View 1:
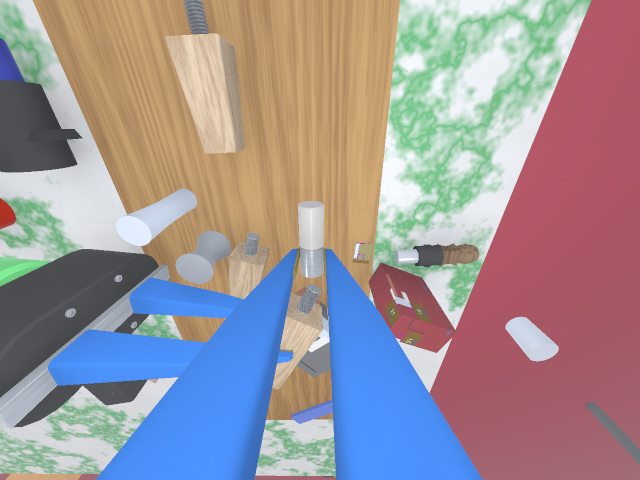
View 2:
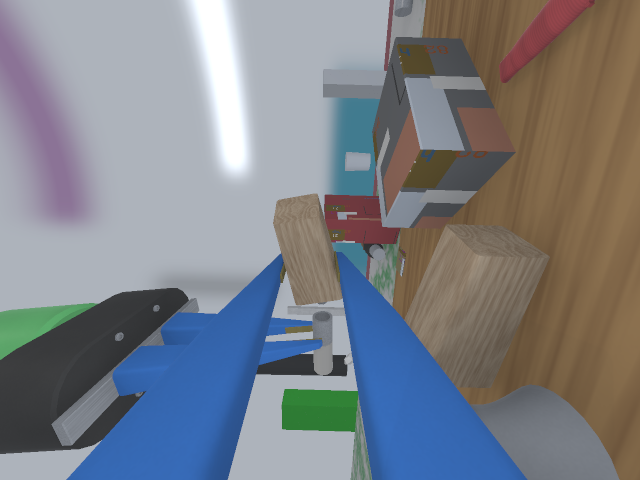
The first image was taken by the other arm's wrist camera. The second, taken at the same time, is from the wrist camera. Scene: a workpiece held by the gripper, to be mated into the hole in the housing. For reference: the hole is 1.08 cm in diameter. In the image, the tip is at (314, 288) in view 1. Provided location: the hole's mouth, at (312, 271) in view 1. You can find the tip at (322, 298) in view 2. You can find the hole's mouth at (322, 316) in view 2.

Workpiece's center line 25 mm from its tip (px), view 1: (298, 318)
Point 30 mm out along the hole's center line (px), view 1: (312, 308)
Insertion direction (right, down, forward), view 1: [0.00, -0.90, -0.43]
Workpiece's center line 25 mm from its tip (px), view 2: (315, 275)
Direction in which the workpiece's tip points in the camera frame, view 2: [0.17, 0.73, 0.66]
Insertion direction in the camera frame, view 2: [0.02, 0.97, 0.25]
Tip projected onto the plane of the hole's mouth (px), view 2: (322, 315)
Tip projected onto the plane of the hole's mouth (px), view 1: (314, 271)
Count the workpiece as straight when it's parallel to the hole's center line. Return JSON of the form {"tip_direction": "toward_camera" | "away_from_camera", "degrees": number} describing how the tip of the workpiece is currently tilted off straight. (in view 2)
{"tip_direction": "away_from_camera", "degrees": 27.4}
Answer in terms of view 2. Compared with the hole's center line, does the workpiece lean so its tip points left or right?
Right
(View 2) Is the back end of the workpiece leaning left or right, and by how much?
Left, 8.6°
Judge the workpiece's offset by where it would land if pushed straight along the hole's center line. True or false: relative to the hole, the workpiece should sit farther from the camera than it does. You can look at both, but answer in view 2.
False
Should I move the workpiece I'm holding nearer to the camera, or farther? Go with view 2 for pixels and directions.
I should move it nearer.
